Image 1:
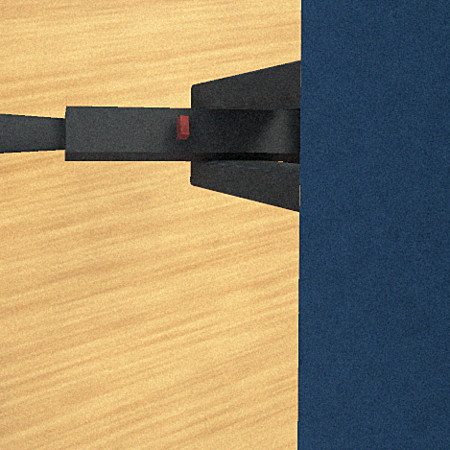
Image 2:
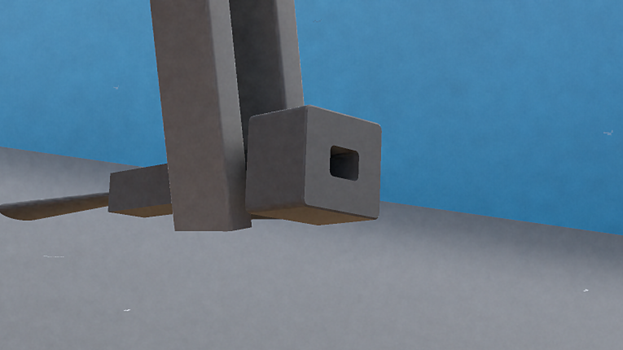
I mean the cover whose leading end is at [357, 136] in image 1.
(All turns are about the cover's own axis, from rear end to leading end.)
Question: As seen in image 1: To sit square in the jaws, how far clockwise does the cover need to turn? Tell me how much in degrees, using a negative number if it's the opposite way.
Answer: +15

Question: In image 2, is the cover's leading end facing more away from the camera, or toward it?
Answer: toward

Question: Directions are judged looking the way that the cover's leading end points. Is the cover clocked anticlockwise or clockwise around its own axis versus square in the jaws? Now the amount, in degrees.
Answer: anticlockwise, 15°

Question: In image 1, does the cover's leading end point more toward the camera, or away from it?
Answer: away
